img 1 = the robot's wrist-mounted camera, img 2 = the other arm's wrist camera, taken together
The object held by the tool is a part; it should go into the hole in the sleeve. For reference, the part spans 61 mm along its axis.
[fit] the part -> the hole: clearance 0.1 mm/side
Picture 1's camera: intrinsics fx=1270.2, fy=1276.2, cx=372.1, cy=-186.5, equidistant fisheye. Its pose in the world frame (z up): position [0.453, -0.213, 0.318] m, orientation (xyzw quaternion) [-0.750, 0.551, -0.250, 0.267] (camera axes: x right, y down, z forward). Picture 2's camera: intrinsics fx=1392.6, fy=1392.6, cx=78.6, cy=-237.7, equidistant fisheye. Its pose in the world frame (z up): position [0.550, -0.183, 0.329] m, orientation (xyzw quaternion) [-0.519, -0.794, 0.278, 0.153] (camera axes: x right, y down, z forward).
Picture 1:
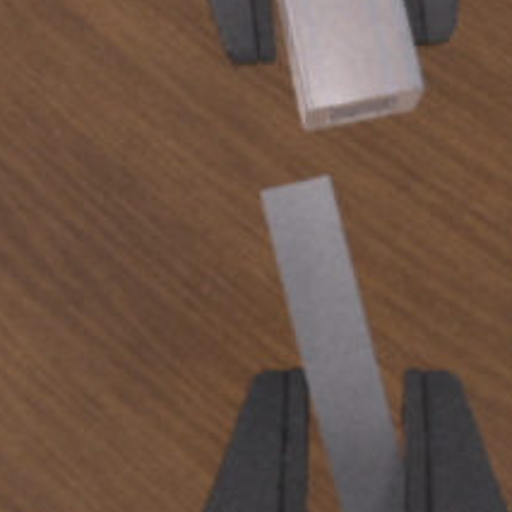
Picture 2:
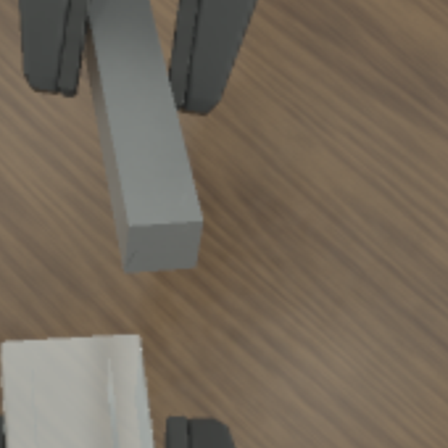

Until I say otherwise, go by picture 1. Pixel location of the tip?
(295, 184)

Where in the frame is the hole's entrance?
(362, 110)

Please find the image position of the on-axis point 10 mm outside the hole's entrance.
(380, 193)

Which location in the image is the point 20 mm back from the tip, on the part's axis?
(339, 364)

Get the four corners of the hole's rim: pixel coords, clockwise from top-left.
(331, 110), (396, 97), (391, 110), (329, 122)

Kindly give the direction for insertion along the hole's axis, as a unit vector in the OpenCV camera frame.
[-0.21, -0.90, 0.39]

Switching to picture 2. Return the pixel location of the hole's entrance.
(70, 372)

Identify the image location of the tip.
(163, 247)

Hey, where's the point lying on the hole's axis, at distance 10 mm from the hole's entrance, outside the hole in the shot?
(62, 291)

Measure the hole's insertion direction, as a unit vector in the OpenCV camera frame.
[0.08, 0.57, -0.82]

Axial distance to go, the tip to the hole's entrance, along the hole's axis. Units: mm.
8.3 mm

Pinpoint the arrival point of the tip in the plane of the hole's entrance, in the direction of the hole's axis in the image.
(173, 316)

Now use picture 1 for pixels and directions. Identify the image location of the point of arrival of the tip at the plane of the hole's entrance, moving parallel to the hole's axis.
(279, 111)

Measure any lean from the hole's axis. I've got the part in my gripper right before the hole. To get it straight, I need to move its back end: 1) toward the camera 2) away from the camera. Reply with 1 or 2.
1

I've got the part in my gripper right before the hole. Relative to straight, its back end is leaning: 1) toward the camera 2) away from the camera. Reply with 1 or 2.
2

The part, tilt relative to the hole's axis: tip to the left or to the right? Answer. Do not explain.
left

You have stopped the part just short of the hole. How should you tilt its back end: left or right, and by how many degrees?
Left, 2°

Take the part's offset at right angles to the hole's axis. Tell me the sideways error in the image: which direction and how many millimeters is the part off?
Left, 9.1 mm

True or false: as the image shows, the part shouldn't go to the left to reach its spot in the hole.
True

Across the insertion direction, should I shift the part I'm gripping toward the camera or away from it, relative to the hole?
I should shift it away from the camera.

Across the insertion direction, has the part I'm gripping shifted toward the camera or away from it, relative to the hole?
It has shifted toward the camera.

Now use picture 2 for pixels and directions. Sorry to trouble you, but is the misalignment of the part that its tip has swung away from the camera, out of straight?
No

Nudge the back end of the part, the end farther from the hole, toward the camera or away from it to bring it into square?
Toward the camera

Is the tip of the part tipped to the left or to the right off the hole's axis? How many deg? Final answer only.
right, 2°
